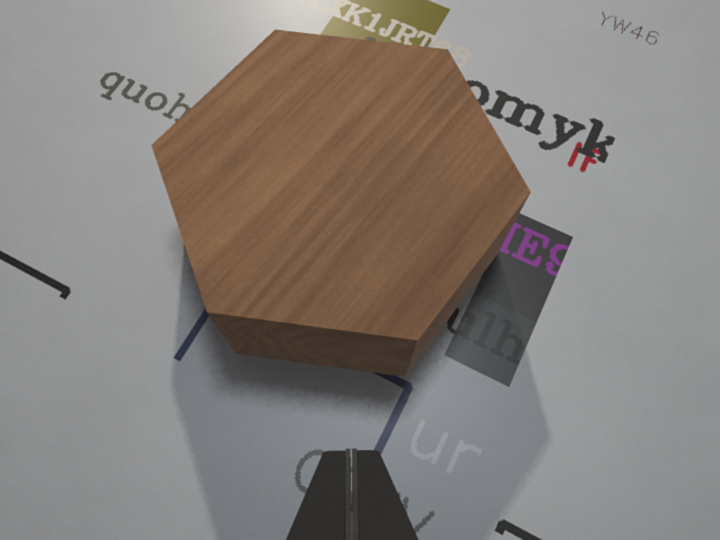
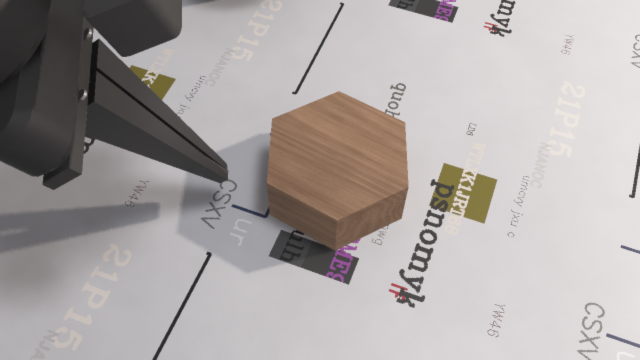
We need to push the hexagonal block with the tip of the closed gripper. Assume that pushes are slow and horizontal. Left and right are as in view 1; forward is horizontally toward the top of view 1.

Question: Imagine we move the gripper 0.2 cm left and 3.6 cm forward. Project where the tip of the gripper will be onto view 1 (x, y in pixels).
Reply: (342, 282)

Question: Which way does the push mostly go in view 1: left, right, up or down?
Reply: up

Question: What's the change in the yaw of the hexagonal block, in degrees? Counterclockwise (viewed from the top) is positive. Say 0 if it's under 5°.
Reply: 0

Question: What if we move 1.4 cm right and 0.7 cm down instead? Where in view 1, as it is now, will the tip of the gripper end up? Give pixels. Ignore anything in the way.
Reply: (421, 463)

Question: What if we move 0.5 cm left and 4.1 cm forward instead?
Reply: (328, 262)
